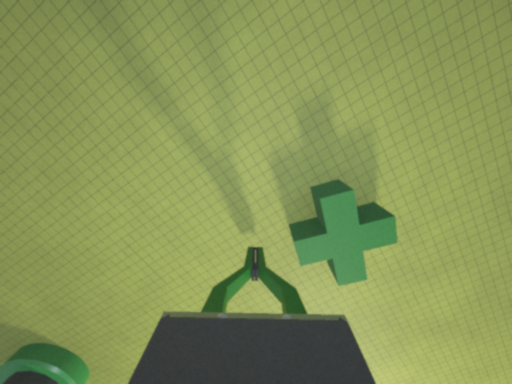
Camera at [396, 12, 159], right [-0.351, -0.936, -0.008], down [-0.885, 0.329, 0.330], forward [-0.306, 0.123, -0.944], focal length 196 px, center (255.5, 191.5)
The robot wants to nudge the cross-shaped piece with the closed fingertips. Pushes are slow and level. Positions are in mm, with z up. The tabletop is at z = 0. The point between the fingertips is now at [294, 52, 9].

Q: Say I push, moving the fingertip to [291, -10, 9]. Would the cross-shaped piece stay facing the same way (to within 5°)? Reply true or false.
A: true
